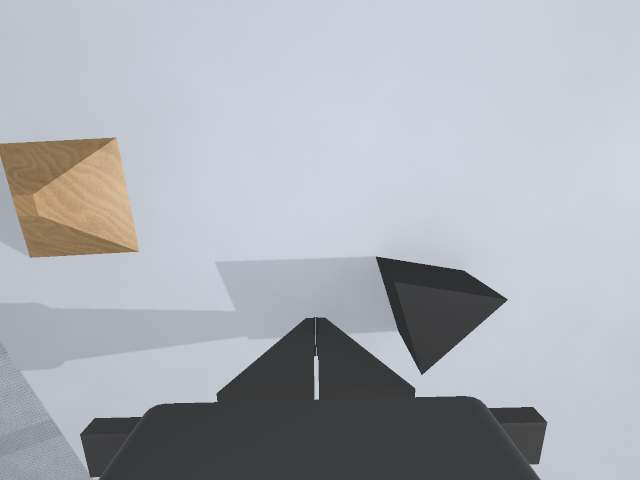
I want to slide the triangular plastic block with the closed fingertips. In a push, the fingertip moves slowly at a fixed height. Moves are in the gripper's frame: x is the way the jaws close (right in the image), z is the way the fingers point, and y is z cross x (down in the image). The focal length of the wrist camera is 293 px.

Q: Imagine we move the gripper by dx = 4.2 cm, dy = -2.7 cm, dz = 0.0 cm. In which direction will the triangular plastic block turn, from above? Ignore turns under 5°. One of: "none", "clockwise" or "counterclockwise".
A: clockwise

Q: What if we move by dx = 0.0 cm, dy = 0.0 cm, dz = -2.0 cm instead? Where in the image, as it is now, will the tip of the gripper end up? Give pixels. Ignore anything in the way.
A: [316, 353]

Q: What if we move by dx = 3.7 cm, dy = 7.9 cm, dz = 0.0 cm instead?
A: [388, 461]

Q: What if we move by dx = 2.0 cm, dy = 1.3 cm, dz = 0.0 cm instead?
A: [358, 351]

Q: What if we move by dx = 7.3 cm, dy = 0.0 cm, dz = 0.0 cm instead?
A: [471, 323]
